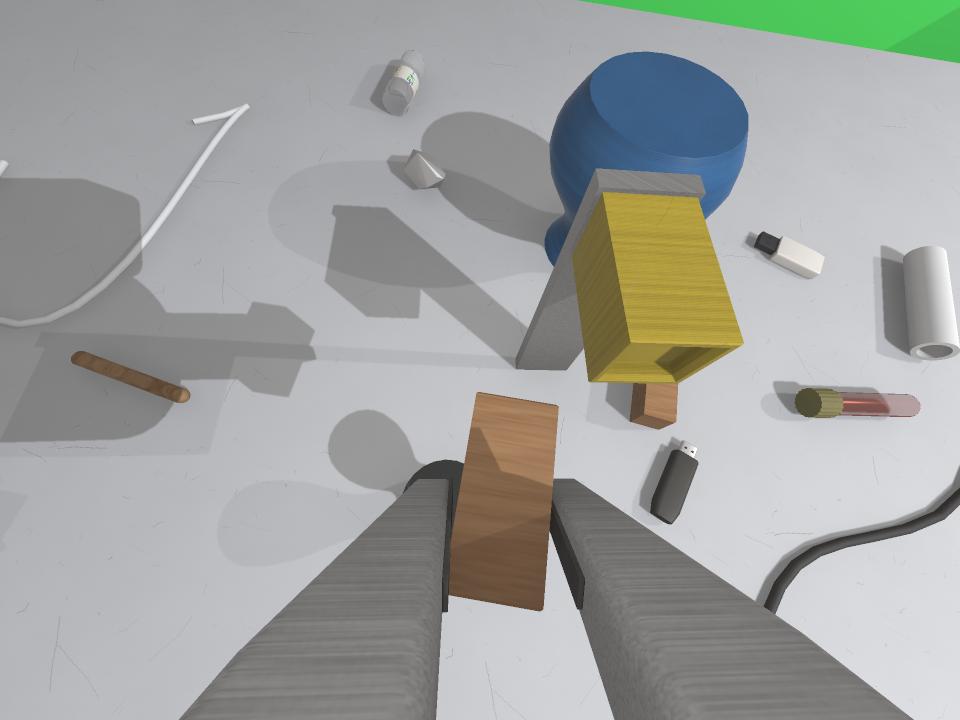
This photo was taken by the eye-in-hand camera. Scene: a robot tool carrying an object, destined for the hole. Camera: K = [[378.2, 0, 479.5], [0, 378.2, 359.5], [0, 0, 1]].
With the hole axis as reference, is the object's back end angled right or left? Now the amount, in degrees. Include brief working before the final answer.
Leading end at (512, 409)
30 mm back along its center line: (491, 570)
If it were straight, that would be at (519, 572)
The difference has a component of 25.3 px left
At about 5.48 px/mm, that's 25.3 / 5.48 = 4.6 mm
Its back end leans asin(4.6 / 30) = 9° that way, so its leading end points right
So: 9 degrees left
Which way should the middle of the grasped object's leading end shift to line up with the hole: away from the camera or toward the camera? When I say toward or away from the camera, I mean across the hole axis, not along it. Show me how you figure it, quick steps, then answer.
Leading end at (512, 409), hole at (657, 366)
Gap along the axis ≈ 12.1 mm
Pushed straight in, it lands at (510, 356)
Its miss has a component of 26.9 px toward the camera
Scale that way ≈ 1.62 px/mm
Offset = 26.9 / 1.62 = 16.6 mm
So: away
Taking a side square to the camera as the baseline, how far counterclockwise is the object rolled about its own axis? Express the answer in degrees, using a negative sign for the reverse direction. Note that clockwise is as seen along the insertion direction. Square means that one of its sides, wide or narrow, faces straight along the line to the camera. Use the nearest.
-5
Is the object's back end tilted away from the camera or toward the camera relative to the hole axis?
toward
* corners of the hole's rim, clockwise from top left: (604, 378), (638, 348), (720, 350), (673, 380)
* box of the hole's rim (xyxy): [604, 348, 720, 380]
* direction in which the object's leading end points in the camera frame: [0.16, -0.90, 0.41]
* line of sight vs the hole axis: 70 degrees
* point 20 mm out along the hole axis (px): (675, 451)
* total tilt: 10 degrees
